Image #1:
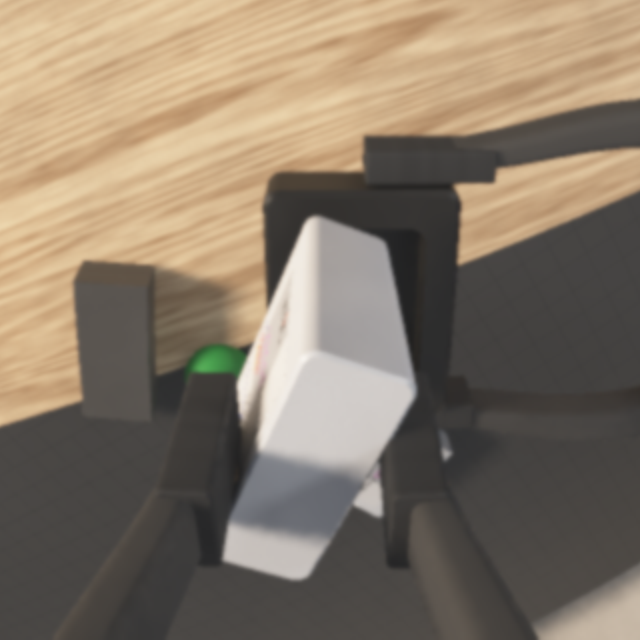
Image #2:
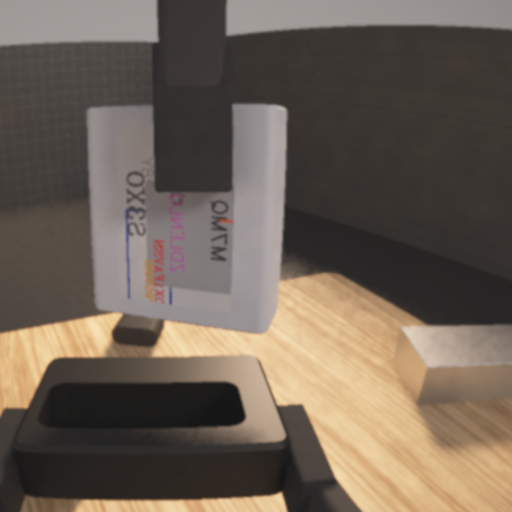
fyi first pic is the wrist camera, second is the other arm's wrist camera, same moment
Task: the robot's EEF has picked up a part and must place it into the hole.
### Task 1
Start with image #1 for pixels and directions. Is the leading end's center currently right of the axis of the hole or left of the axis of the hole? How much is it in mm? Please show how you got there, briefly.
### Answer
Leading end at (308, 319), hole at (379, 323)
Gap along the axis ≈ 19.1 mm
Pushed straight in, it lands at (311, 281)
Its miss has a component of 66.4 px left
Scale that way ≈ 4.0 px/mm
Offset = 66.4 / 4.0 = 16.6 mm
Answer: left, 16.6 mm
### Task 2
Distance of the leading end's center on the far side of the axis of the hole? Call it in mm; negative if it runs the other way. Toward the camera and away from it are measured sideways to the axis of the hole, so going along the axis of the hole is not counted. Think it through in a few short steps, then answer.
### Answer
Image #1: leading end at (308, 319), hole at (379, 323)
Image #2: leading end at (185, 310), hole at (141, 403)
Let g be the gap along the axis, d the offset away from image #1's camera, and s the offset to the right in image #1
s ≈ -16.6 mm
In image #1 it looks -2.4 mm out along the axis: 0.5 g + 0.86 d + 0.08 s = -2.4
In image #2 it looks 24.8 mm out along the axis: 0.85 g + 0.02 d - 0.53 s = 24.8
Solving: g = 19.1 mm, d = -12.4 mm
Answer: -12.4
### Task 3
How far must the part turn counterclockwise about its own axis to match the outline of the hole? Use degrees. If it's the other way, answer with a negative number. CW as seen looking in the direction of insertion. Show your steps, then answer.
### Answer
Across its leading end, its midline runs from (272, 306) to (344, 332)
Matched to the hole, that would run from (270, 319) to (347, 319)
So it's rolled about 22° clockwise
Answer: 22
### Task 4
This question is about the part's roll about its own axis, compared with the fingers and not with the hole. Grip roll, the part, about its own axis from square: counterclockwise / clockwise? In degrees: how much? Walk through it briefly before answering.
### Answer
Across its leading end, its midline runs from (272, 306) to (344, 332)
Square in the fingers, that would run from (270, 319) to (347, 319)
So it's rolled about 22° clockwise
Answer: clockwise, 22°
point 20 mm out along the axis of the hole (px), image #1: (383, 366)
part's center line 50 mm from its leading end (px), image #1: (305, 465)
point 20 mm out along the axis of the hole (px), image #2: (138, 333)
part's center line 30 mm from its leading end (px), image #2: (186, 201)
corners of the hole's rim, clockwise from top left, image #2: (52, 382), (236, 380), (248, 425), (33, 426)
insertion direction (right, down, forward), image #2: [0.02, 0.95, 0.31]
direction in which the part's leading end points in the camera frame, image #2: [0.01, 0.95, 0.33]
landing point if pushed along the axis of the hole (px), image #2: (185, 371)
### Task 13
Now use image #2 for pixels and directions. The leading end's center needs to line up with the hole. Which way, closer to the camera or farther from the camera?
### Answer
closer
